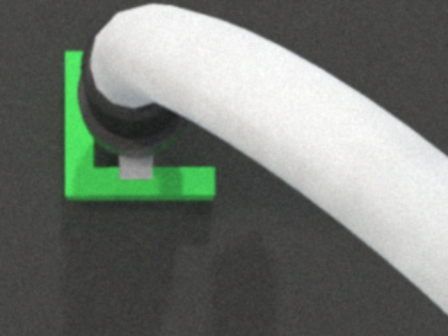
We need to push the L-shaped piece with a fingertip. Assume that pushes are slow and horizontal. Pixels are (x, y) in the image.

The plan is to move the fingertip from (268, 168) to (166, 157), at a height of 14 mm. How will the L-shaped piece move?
It slides along with almost no turn.
